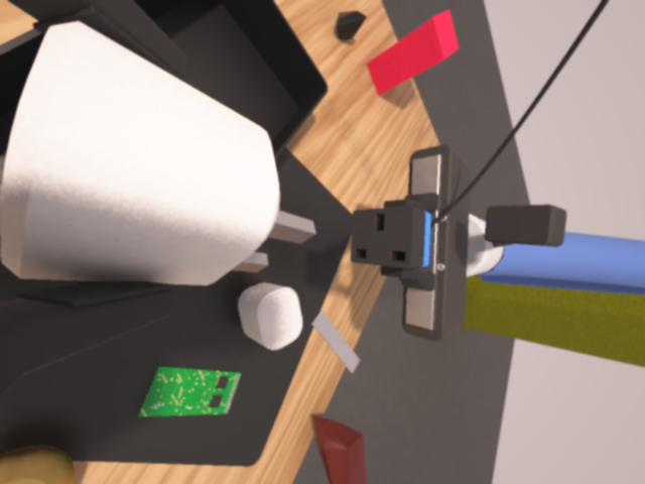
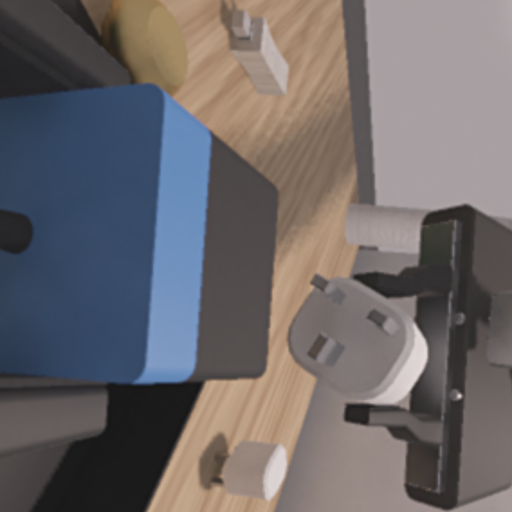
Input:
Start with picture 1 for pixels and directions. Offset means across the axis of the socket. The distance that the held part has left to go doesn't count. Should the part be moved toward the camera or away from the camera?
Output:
away from the camera
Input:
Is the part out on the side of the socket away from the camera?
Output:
No
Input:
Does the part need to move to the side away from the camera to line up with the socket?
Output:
Yes
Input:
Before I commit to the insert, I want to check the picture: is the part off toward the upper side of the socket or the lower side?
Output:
It's off toward the upper side in the picture.
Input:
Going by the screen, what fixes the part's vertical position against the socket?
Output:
Bring it lower
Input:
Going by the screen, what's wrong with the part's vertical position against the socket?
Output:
It's high
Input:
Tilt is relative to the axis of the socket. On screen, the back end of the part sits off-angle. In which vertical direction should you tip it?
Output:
Down
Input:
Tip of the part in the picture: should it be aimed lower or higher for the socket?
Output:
higher
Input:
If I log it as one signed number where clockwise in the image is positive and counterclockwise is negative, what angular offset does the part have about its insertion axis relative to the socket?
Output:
-28°
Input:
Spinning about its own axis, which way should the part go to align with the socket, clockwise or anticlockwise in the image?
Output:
It should go clockwise.
